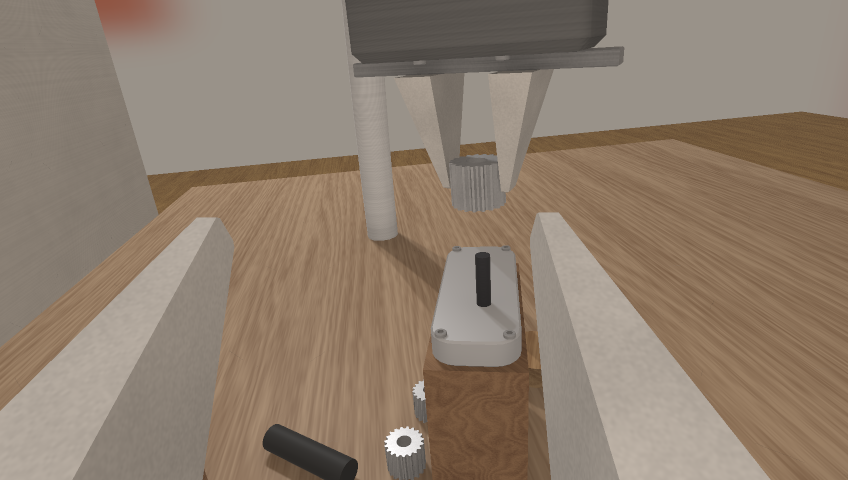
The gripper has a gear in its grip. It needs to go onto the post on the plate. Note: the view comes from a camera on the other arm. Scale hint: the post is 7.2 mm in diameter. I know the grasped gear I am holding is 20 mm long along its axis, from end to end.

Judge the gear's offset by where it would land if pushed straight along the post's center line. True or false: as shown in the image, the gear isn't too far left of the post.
False

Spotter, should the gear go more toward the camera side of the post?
No
